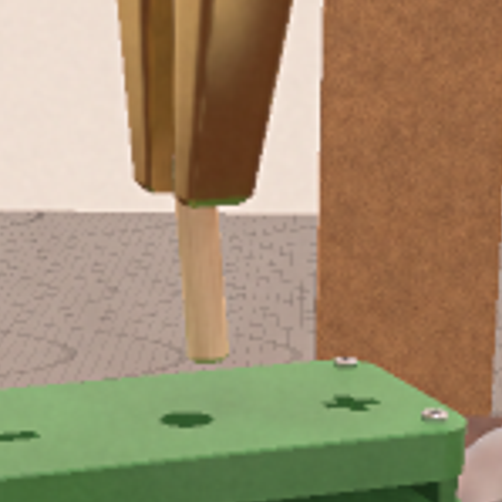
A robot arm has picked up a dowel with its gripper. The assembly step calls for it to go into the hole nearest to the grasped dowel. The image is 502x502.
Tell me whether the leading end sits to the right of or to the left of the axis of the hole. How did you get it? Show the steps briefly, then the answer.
Leading end at (208, 361), hole at (186, 419)
Gap along the axis ≈ 9.0 mm
Pushed straight in, it lands at (208, 418)
Its miss has a component of 22.4 px to the right
Scale that way ≈ 6.56 px/mm
Offset = 22.4 / 6.56 = 3.4 mm
Final answer: Right
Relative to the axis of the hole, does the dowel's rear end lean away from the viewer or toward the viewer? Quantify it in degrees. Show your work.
If it were straight, the dowel would be seen about 75° from end-on
It's seen about 79° from end-on
Its rear end leans 79 - 75 = 4° away from the viewer, so its leading end points toward the viewer
Final answer: 4 deg away
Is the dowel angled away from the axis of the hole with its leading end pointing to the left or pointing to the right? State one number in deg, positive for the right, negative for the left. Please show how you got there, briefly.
Leading end at (208, 361)
20 mm back along its center line: (198, 227)
If it were straight, that would be at (209, 228)
The difference has a component of 10.9 px to the left
At about 6.8 px/mm, that's 10.9 / 6.8 = 1.6 mm
Its rear end leans asin(1.6 / 20) = 5° that way, so its leading end points to the right
Final answer: 5
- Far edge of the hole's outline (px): (186, 412)
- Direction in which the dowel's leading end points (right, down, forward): [0.08, 0.95, 0.30]
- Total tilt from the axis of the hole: 6 deg
